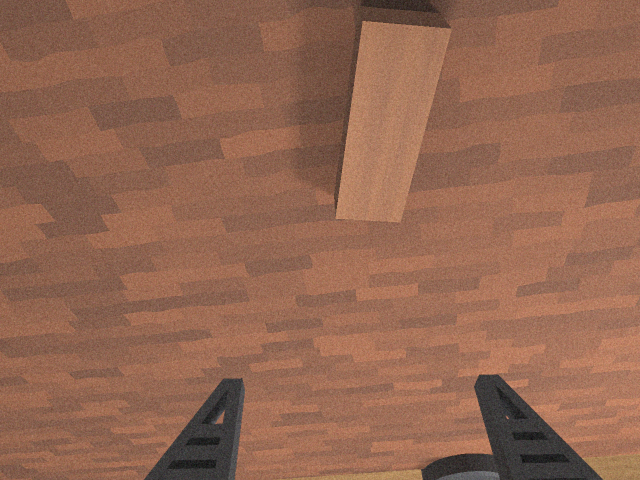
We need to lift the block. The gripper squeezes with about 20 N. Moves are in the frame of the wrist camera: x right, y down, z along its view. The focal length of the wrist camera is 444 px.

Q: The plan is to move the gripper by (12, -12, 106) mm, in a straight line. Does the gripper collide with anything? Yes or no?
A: No

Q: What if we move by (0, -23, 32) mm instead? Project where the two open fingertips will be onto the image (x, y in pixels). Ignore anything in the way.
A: (260, 281) and (441, 278)

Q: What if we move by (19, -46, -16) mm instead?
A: (319, 198) and (589, 194)
